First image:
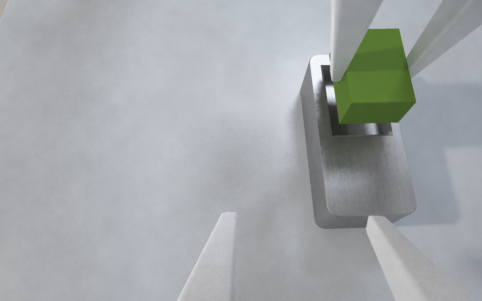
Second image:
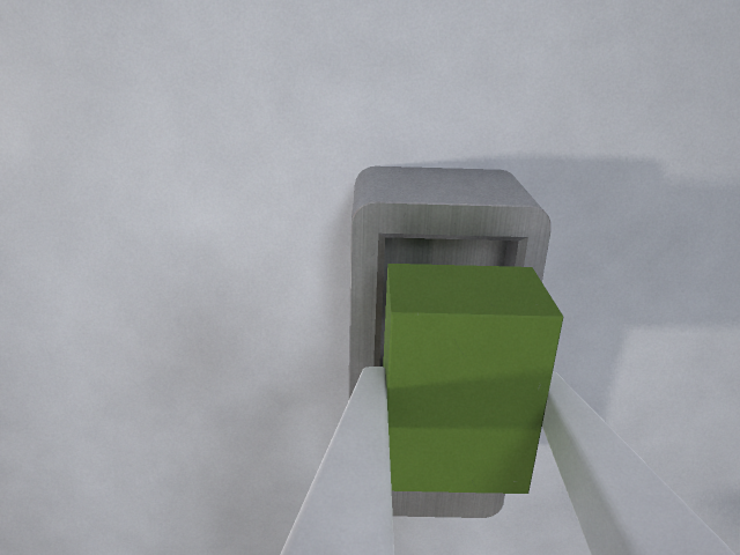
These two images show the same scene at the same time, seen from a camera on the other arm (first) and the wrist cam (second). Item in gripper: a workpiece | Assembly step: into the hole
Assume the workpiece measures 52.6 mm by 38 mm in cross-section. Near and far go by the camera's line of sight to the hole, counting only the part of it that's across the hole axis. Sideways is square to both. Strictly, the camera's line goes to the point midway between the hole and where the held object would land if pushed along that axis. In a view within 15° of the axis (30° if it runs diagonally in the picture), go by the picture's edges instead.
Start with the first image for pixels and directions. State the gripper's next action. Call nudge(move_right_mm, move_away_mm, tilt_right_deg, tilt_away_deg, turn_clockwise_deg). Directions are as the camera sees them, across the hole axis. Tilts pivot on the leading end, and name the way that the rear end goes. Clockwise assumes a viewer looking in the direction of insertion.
nudge(0.0, 0.2, 0, 0, 0)
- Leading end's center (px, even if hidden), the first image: [362, 88]
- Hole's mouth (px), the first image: [355, 99]
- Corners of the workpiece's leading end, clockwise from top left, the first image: [329, 55], [382, 55], [397, 122], [339, 123]
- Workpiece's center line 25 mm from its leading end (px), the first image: [375, 66]
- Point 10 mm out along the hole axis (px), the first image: [359, 91]
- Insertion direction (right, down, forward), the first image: [-0.03, 0.38, 0.93]
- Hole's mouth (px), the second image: [445, 322]
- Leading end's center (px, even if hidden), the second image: [451, 349]
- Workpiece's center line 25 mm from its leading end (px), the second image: [464, 405]
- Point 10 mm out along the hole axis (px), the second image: [449, 339]
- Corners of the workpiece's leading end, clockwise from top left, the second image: [389, 264], [530, 267], [504, 423], [381, 421]
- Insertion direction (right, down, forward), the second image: [0.00, -0.42, 0.91]
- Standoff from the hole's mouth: 1.5 cm
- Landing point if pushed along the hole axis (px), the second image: [444, 323]
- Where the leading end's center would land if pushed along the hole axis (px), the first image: [355, 99]
